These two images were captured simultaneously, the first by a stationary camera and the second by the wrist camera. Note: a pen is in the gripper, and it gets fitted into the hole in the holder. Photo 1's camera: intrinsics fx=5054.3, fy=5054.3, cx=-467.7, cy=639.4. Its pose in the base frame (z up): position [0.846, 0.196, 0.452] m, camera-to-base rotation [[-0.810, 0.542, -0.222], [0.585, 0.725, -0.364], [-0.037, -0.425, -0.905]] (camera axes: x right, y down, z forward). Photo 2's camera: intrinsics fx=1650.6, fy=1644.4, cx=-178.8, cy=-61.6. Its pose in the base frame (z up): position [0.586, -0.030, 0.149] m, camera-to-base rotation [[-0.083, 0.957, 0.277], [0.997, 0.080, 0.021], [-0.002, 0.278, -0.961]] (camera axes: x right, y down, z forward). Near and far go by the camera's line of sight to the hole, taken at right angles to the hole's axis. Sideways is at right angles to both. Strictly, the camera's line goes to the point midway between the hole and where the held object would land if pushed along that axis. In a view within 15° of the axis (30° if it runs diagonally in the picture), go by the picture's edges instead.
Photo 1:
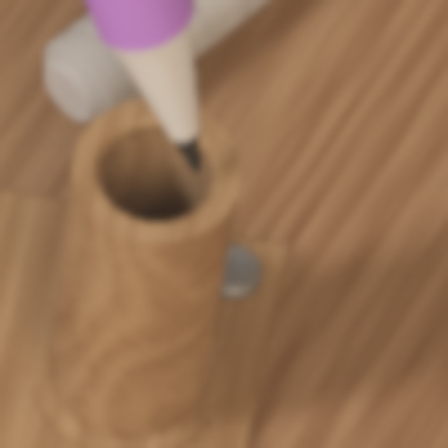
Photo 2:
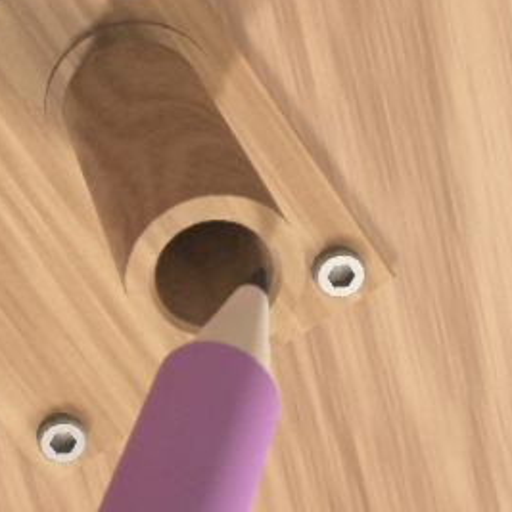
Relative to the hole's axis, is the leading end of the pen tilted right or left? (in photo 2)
Right
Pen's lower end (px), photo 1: (196, 168)
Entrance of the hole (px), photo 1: (156, 169)
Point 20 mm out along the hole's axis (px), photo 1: (172, 65)
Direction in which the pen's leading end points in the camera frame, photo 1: [0.32, 0.63, 0.70]
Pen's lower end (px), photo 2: (261, 272)
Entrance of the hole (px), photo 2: (215, 277)
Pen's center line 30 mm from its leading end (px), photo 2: (194, 456)
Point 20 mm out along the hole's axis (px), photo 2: (270, 392)
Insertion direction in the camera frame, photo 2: [0.00, -0.28, 0.96]
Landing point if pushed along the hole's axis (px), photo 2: (254, 259)
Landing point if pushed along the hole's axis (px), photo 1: (194, 181)
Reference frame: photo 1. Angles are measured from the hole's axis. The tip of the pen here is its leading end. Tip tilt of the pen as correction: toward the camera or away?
As correction, the tip should be tilted 13° away from the camera.
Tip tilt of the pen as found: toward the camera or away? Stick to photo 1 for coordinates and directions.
As found, the tip is tilted 13° toward the camera.
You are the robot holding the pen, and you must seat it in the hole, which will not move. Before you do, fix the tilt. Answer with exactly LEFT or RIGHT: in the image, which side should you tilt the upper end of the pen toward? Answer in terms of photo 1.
RIGHT
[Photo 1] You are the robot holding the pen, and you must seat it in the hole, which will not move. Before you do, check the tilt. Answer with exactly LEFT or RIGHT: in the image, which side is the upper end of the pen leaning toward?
LEFT
